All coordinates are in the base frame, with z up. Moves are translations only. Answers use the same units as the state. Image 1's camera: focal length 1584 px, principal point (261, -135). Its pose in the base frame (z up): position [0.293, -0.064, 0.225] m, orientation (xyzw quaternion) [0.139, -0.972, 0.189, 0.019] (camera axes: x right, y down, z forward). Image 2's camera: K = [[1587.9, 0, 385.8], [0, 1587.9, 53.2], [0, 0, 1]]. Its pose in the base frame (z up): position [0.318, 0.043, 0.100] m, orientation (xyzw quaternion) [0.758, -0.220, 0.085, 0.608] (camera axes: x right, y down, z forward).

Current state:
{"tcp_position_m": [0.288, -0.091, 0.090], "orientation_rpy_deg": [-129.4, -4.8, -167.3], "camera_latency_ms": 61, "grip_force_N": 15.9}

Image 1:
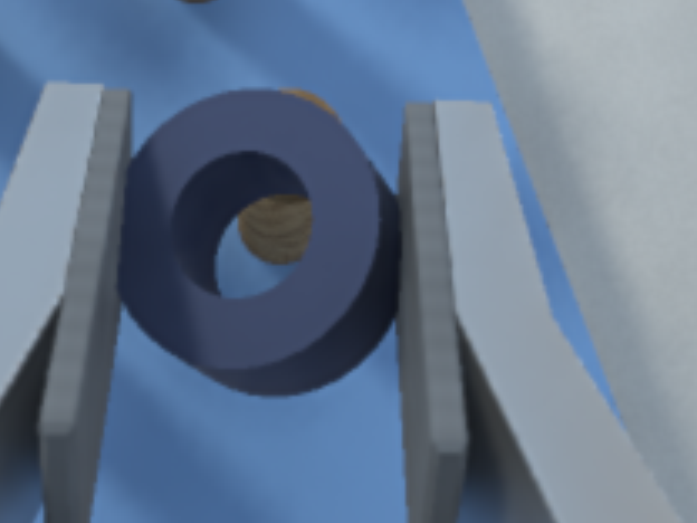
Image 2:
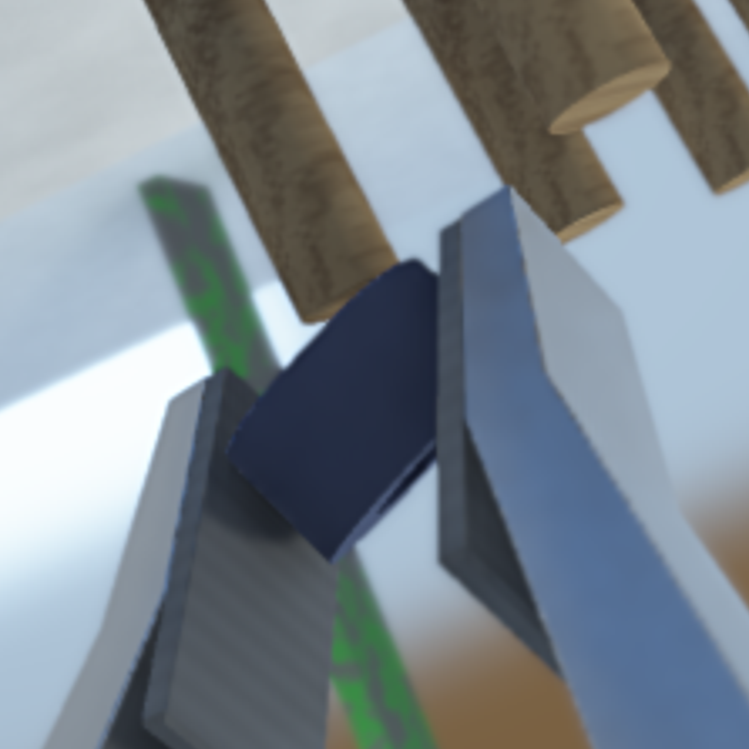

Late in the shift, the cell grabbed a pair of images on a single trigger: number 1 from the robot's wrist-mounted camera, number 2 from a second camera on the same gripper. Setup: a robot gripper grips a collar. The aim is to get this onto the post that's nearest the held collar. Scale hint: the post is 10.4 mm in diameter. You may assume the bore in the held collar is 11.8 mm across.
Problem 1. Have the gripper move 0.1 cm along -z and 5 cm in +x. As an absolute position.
[0.338, -0.091, 0.089]

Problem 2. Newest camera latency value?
61 ms
